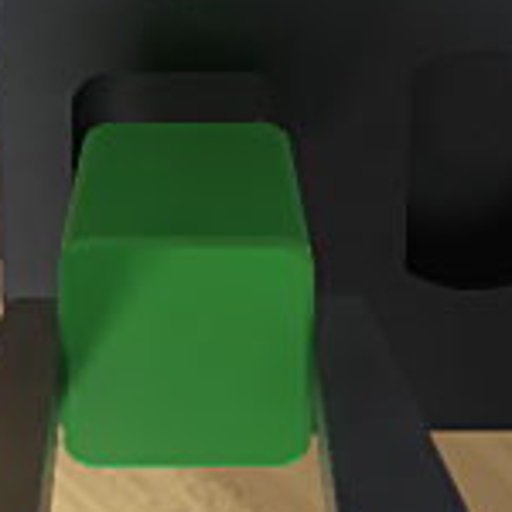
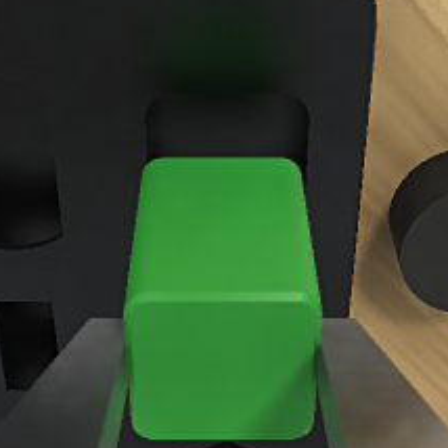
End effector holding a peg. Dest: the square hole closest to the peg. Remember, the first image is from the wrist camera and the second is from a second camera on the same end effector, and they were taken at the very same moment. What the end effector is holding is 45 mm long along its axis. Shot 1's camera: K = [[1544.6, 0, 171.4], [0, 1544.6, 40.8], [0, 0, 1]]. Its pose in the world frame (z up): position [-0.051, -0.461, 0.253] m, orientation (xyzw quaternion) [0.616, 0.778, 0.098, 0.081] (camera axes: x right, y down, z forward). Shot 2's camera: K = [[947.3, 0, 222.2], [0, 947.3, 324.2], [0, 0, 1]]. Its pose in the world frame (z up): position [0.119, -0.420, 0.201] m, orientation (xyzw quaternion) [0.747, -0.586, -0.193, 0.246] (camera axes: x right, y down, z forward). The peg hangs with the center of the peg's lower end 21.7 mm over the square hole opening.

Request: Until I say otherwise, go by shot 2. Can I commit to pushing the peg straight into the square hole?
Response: Yes. It's lined up and straight, so guide it straight in.
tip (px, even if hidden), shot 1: (186, 217)
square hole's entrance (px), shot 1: (178, 174)
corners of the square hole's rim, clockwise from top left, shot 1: (69, 73), (286, 71), (284, 272), (75, 274)
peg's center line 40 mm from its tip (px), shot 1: (186, 338)
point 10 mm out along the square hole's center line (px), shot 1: (178, 196)
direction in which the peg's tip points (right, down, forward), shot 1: [0.01, -0.25, 0.97]
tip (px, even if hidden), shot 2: (221, 225)
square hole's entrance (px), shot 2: (227, 168)
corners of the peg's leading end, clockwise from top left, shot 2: (146, 160), (296, 160), (290, 284), (153, 284)
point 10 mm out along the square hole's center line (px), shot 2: (227, 191)
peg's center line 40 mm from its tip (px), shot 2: (222, 352)
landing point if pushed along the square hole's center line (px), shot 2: (221, 173)
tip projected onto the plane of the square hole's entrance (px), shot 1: (186, 168)
